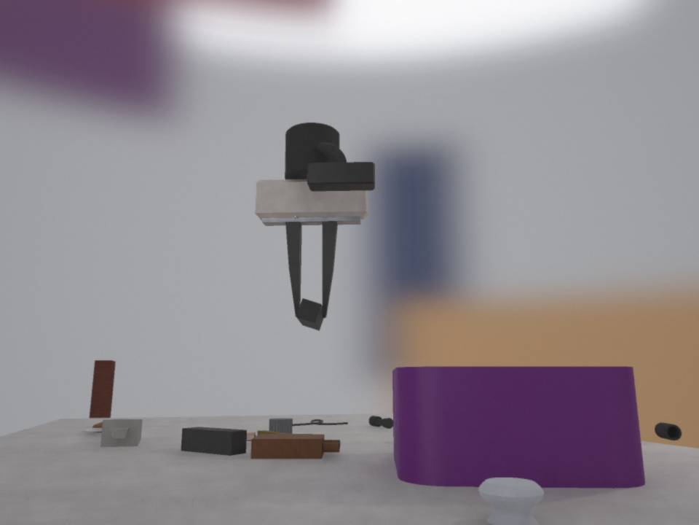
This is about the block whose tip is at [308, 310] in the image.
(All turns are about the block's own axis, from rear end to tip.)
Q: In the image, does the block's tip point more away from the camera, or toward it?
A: toward

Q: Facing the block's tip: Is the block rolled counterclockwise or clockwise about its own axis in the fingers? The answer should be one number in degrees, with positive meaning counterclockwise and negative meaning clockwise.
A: -18
